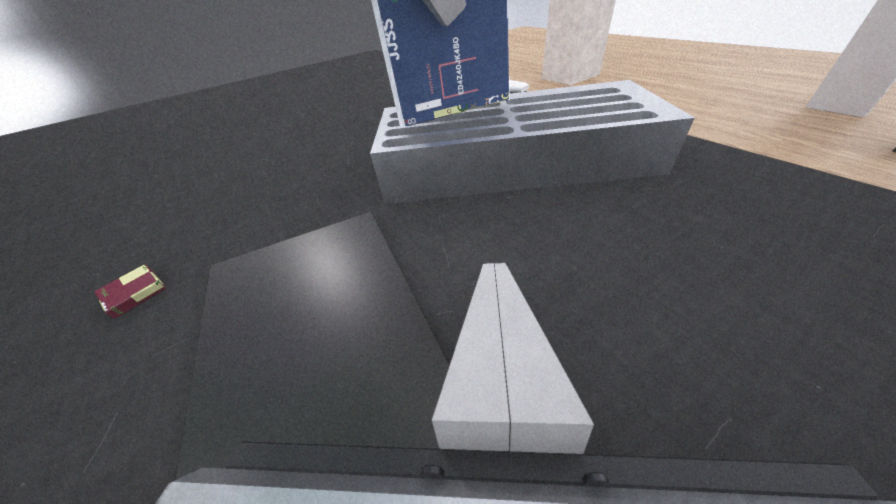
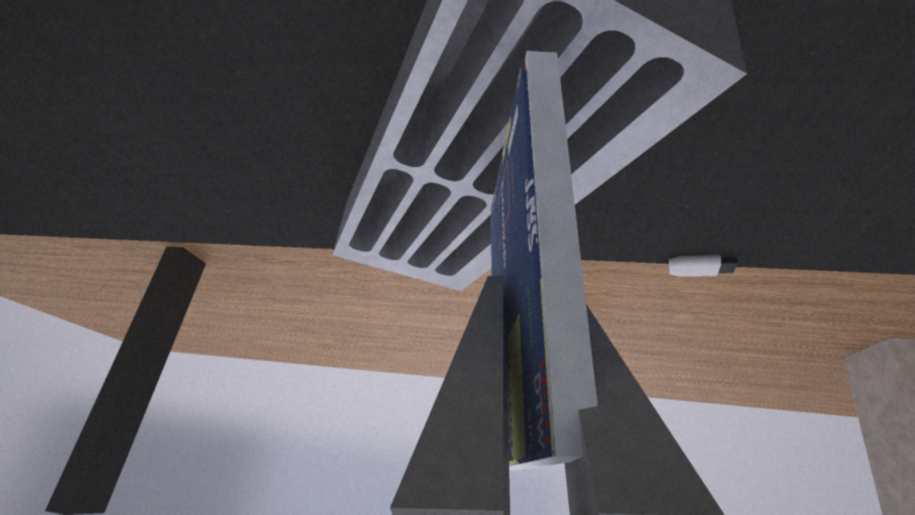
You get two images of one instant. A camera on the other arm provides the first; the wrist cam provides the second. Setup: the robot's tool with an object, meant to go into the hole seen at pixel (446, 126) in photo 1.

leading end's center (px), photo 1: [456, 111]
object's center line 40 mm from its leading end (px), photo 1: [448, 41]
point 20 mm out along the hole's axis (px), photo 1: [443, 93]
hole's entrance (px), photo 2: [492, 113]
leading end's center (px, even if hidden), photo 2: [516, 152]
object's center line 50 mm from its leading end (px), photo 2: [523, 289]
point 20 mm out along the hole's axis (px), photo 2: [486, 163]
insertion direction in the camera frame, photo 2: [0.12, -0.89, 0.44]
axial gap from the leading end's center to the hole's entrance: 3.8 mm
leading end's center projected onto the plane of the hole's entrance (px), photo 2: [517, 143]
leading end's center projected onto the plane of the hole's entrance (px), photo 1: [457, 117]
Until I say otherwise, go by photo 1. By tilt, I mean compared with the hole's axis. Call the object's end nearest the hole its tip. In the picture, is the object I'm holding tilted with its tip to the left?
No
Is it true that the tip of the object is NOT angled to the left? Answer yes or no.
yes
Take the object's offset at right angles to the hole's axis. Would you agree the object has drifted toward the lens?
No
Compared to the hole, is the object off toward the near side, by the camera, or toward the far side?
Toward the far side, 13.9 mm.
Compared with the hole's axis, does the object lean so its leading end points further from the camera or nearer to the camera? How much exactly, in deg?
nearer, 5.5 deg
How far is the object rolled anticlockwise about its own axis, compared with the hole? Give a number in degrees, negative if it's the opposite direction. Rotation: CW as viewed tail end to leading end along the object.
20.6
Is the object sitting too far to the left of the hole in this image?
No
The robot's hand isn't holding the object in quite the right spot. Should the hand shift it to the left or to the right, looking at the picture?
It should shift it to the left.
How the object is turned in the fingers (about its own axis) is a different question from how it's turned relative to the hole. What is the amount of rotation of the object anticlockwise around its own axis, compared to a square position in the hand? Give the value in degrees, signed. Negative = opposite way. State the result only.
-9.7
